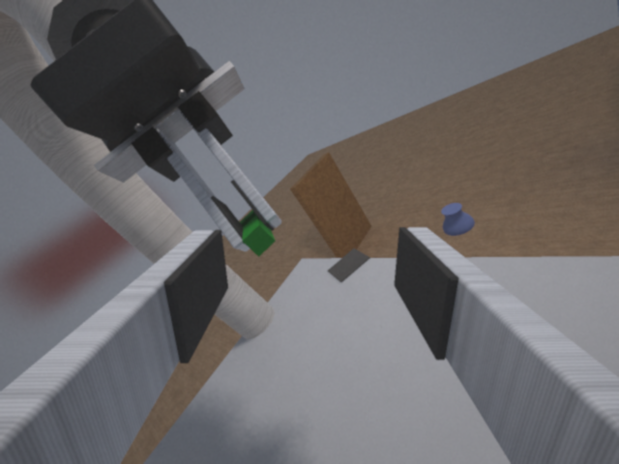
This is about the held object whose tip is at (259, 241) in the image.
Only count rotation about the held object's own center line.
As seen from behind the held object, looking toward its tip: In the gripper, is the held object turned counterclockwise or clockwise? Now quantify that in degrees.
Clockwise, 5°
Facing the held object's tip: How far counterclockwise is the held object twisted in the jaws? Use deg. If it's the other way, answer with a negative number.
5
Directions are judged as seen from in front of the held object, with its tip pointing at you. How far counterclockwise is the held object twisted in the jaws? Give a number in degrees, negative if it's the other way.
5
